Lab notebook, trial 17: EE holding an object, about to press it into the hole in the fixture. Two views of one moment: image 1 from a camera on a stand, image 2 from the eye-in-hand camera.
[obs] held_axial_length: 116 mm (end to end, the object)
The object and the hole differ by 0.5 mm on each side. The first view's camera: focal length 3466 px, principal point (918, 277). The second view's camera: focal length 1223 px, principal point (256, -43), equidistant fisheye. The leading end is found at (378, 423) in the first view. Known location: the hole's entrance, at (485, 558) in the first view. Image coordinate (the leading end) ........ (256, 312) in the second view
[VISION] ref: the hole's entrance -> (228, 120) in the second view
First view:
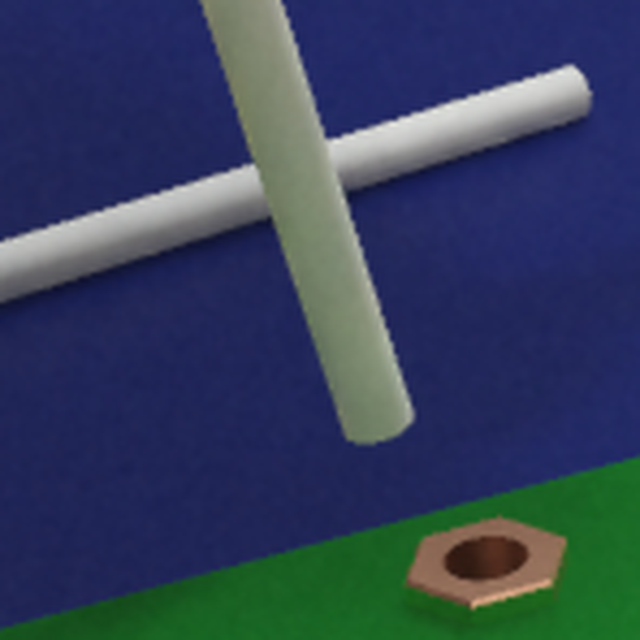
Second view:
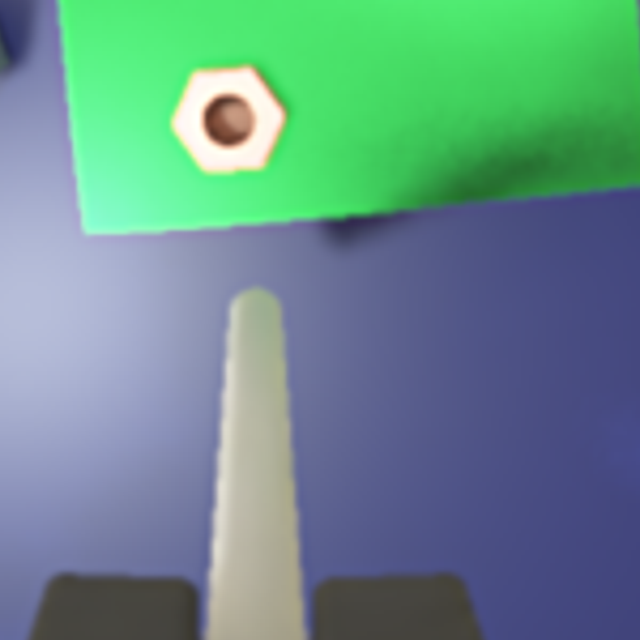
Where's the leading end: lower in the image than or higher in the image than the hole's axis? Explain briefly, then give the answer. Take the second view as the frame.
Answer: Leading end at (256, 312), hole at (228, 120)
Gap along the axis ≈ 1.8 mm
Pushed straight in, it lands at (258, 308)
Its miss has a component of 187.5 px down in the image
Scale that way ≈ 6.99 px/mm
Offset = 187.5 / 6.99 = 26.8 mm
Answer: Lower

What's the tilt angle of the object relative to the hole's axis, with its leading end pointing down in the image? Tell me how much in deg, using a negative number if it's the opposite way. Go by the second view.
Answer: 0

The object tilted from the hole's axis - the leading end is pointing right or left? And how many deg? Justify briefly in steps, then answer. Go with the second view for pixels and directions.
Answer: Leading end at (256, 312)
50 mm back along its center line: (256, 452)
If it were straight, that would be at (174, 448)
The difference has a component of 80.7 px right
At about 9.84 px/mm, that's 80.7 / 9.84 = 8.2 mm
Its tail end leans asin(8.2 / 50) = 9° that way, so its leading end points left
Answer: Left, 9°

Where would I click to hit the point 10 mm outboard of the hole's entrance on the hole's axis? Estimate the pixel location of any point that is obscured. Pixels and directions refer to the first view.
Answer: (475, 465)

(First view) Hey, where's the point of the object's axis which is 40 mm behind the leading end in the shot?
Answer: (263, 69)

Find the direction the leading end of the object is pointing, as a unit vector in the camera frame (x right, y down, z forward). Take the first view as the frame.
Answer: [0.20, 0.85, 0.48]

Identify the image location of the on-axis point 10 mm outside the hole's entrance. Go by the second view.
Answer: (213, 130)

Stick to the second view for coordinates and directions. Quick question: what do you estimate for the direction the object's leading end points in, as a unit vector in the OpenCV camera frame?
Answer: [0.00, 0.00, 1.00]

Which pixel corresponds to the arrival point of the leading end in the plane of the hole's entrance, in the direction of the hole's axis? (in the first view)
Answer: (380, 440)
